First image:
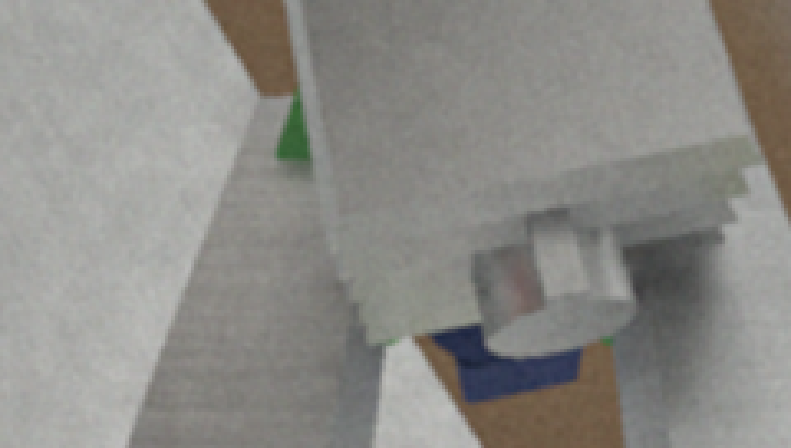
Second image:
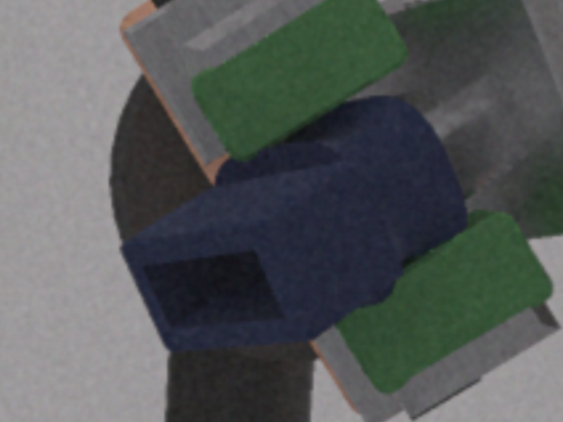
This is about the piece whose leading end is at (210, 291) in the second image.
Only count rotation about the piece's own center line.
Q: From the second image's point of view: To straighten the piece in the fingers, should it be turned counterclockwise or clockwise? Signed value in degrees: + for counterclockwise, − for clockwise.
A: 13
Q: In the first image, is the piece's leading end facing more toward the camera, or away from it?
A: Away
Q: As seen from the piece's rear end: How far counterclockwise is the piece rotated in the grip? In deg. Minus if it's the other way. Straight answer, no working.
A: 13
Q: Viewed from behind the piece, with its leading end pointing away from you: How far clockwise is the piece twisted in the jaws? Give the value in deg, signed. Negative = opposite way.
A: -13
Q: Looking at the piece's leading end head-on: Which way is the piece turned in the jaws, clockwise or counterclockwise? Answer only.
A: Clockwise
